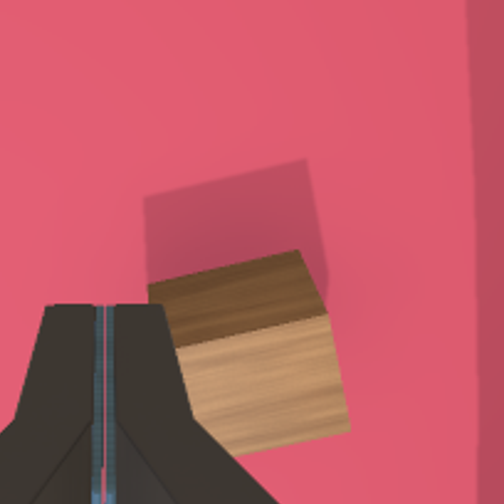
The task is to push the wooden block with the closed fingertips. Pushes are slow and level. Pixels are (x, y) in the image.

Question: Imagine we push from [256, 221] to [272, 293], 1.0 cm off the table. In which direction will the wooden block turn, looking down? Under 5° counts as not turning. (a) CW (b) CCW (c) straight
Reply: a
